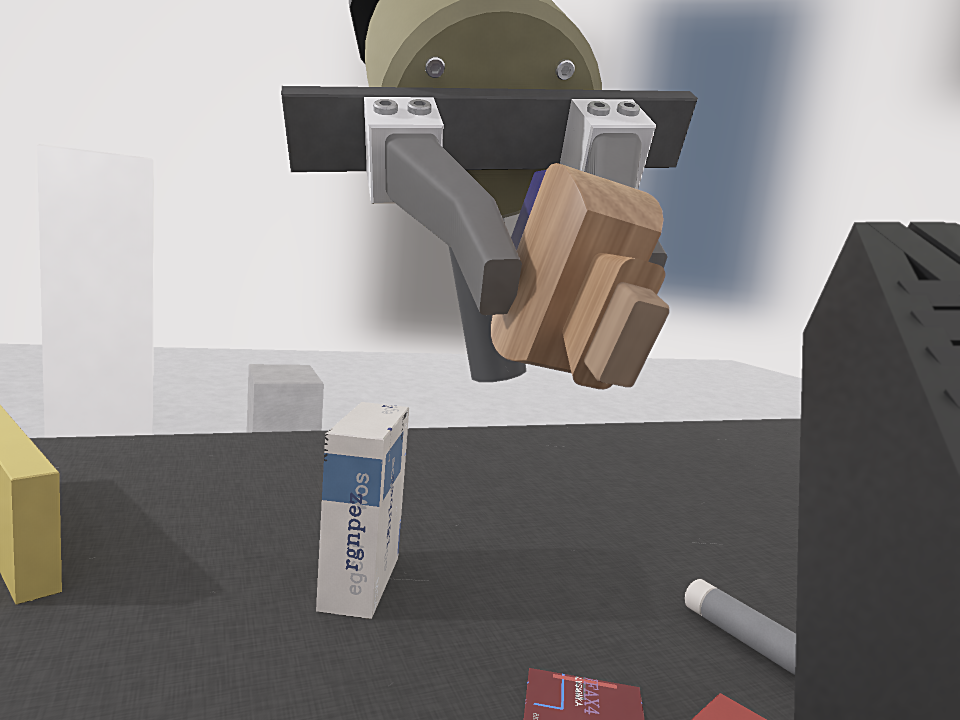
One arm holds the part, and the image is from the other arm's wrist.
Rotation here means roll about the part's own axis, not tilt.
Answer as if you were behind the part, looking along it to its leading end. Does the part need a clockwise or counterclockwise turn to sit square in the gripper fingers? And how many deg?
Clockwise, 17°
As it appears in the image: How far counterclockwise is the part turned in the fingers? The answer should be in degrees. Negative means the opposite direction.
-17
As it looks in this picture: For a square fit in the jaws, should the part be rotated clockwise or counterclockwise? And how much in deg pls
Counterclockwise, 17°
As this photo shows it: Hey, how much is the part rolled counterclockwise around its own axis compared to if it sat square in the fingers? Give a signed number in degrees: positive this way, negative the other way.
-17
